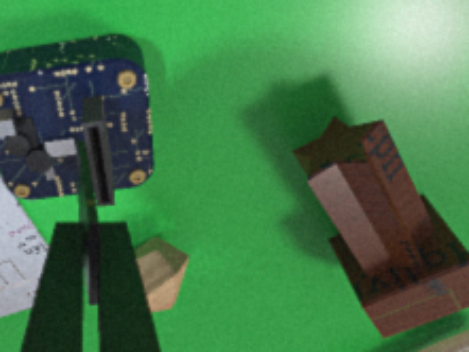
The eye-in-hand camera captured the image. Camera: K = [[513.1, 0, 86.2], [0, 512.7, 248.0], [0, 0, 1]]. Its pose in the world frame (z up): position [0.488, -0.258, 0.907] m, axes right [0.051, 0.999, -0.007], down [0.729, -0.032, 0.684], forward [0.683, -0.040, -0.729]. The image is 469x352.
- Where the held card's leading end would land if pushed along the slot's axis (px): (81, 166)
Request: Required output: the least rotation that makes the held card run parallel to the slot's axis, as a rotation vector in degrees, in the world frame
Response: [5, 1, 0]
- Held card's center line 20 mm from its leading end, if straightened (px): (80, 233)
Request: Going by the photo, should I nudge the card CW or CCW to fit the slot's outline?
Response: Nudge it 9° CCW.
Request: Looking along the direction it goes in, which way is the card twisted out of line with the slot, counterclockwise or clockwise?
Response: It's twisted 9° clockwise out of line.
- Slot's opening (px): (99, 166)
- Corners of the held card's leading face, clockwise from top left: (76, 140), (85, 140), (85, 218), (78, 218)
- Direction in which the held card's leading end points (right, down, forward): [-0.09, -0.66, 0.74]
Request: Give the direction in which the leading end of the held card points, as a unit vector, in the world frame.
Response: [0.02, -0.10, -1.00]
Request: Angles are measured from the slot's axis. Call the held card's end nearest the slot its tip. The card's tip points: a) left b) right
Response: a
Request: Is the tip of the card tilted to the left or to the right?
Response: The tip is tilted to the left.
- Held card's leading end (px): (81, 181)
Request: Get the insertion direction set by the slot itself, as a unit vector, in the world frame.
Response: [0.00, 0.00, -1.00]
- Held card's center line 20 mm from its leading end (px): (88, 231)
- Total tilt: 6°
